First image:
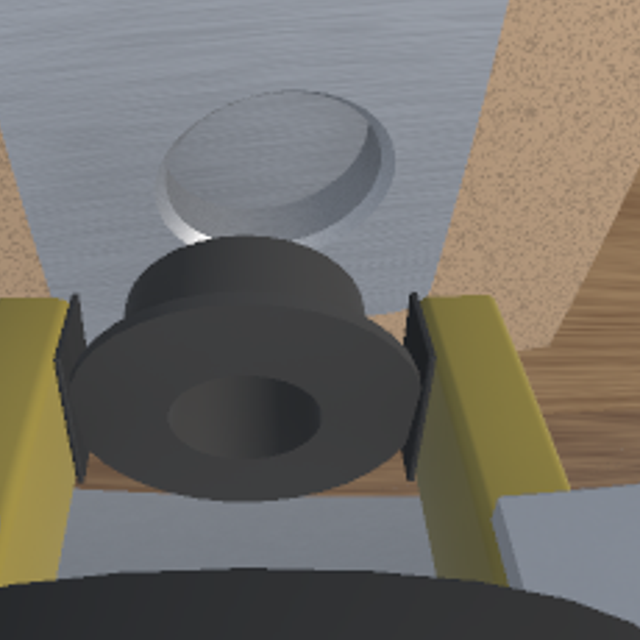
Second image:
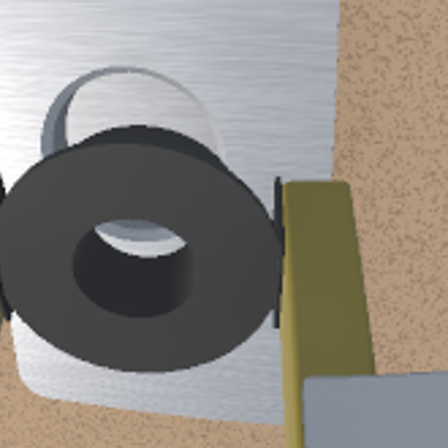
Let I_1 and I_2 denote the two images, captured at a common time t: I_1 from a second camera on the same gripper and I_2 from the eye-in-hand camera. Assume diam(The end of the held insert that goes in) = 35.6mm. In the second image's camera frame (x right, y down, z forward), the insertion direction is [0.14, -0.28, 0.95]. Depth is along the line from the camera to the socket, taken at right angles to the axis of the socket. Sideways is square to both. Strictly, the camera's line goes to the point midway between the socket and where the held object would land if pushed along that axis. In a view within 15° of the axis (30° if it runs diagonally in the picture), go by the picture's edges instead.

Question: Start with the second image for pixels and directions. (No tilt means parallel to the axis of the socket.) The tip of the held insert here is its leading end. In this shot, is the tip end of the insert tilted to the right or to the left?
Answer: It's tilted to the left.

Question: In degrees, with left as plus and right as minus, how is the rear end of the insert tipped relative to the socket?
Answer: -10°

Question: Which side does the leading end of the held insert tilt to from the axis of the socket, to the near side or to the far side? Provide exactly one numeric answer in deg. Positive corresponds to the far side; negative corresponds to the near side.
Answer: -2

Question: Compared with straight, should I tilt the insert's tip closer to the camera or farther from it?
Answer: Farther from the camera.

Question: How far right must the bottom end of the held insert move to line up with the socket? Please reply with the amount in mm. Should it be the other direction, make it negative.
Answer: -7.4

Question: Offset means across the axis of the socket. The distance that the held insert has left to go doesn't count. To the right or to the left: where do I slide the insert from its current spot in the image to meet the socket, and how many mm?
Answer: To the left, 7.4 mm

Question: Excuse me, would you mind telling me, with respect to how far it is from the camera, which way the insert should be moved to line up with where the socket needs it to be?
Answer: Farther from the camera
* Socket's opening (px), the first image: (277, 184)
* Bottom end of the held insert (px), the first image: (244, 321)
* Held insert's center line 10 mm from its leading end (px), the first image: (244, 375)
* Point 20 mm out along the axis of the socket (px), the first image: (299, 279)
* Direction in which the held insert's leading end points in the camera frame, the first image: [0.00, -0.69, 0.72]
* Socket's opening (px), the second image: (131, 158)
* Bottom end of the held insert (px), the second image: (144, 211)
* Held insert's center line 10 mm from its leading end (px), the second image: (138, 243)
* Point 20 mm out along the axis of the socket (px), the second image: (104, 200)
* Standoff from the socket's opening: 25.5 mm
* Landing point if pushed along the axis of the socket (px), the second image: (173, 155)
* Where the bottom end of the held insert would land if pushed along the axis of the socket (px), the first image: (222, 195)

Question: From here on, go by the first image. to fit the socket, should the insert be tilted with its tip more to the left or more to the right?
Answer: left

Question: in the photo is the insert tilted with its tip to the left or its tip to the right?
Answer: right

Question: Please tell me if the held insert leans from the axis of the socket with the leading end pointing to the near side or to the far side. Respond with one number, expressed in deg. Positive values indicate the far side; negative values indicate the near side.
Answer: 7

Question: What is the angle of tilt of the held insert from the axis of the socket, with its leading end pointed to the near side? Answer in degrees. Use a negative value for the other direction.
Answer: -7
